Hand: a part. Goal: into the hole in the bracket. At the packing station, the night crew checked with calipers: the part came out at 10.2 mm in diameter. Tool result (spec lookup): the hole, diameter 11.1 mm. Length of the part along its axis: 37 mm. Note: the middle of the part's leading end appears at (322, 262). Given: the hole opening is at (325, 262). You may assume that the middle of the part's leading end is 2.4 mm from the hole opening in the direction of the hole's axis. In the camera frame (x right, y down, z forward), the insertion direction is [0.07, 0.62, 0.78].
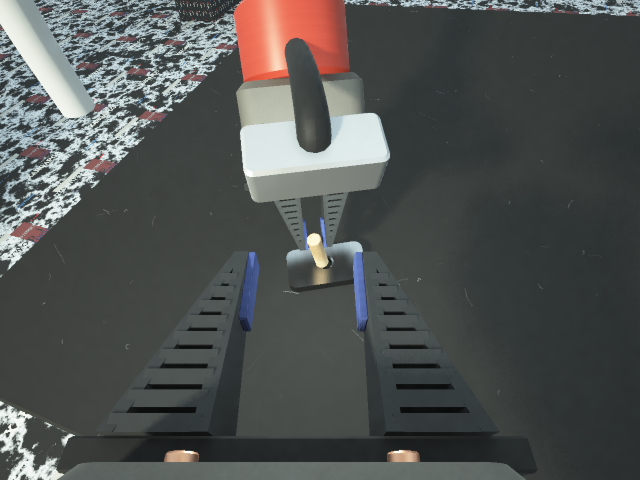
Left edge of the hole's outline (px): (318, 262)
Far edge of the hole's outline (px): (324, 256)
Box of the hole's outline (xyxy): [318, 256, 332, 267]
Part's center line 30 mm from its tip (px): (315, 243)
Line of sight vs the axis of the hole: 35°
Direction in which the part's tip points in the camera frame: [0.17, 0.51, 0.84]
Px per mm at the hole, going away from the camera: 1.0
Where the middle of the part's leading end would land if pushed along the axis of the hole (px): (322, 263)
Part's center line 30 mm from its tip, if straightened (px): (319, 239)
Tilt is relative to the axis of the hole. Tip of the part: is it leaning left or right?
Right.
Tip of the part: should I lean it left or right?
Left.
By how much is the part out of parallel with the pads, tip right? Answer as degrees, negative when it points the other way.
10
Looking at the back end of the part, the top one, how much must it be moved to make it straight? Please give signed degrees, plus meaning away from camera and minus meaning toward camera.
+6°
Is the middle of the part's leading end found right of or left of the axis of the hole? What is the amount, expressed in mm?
Left, 2.6 mm
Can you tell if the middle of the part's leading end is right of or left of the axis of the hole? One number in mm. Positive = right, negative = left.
-2.6
